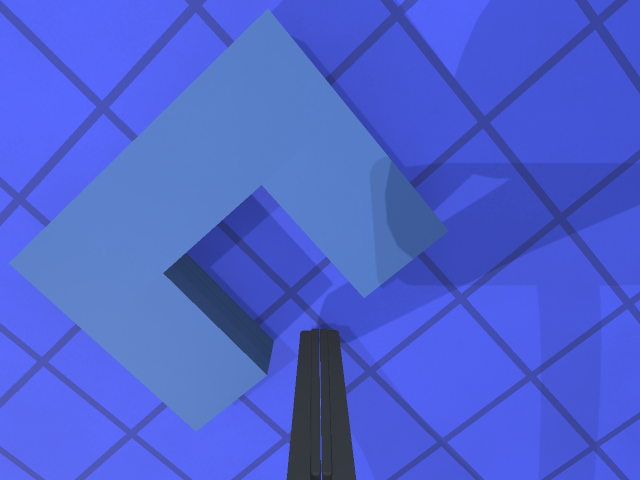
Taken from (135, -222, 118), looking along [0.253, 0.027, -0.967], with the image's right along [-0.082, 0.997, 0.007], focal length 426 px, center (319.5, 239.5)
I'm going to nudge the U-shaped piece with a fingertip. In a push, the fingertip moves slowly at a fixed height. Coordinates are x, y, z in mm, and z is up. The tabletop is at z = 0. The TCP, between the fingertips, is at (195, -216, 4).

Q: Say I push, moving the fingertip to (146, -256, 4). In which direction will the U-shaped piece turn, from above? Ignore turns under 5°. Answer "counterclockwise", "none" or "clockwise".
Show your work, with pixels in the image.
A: The push goes from (319, 341) to (185, 162).
In the image, it goes mostly up.
The center of mass is at (224, 226). Projected to the push's height, it's at (228, 222).
The push's line passes through the center of mass.
Pushing up, through the center of mass, slides it with almost no turn.
Answer: none

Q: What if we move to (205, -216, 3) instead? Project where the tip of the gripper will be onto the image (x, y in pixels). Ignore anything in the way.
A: (317, 367)
